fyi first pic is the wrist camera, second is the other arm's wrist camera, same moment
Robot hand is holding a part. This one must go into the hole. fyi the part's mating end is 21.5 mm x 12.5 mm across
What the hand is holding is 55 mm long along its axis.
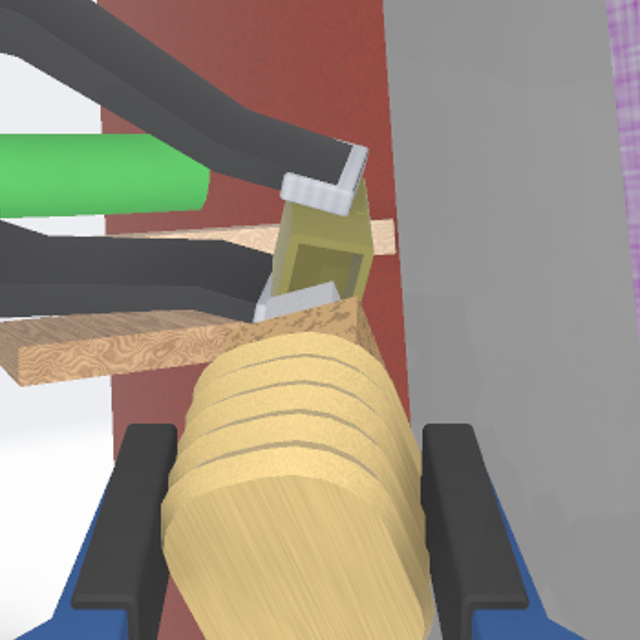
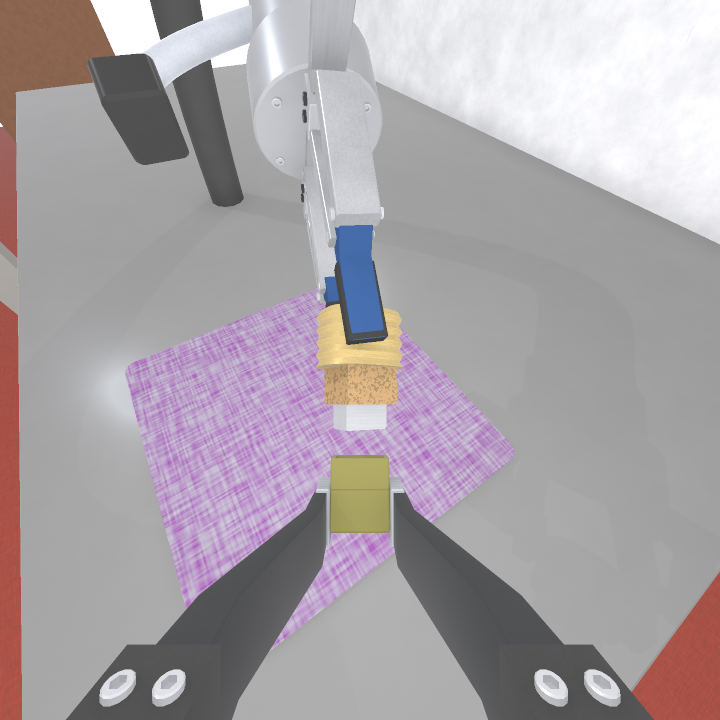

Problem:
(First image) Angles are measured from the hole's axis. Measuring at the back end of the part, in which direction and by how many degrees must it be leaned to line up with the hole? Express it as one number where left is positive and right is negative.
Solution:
-4.3°
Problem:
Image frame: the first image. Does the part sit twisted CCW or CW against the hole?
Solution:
It sits twisted 31.5° CCW.
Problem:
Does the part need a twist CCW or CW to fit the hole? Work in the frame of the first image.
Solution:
It needs a 31.5° twist CW.
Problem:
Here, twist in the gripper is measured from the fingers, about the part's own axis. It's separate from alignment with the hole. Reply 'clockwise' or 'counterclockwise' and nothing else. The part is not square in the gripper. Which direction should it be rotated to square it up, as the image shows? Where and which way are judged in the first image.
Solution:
clockwise
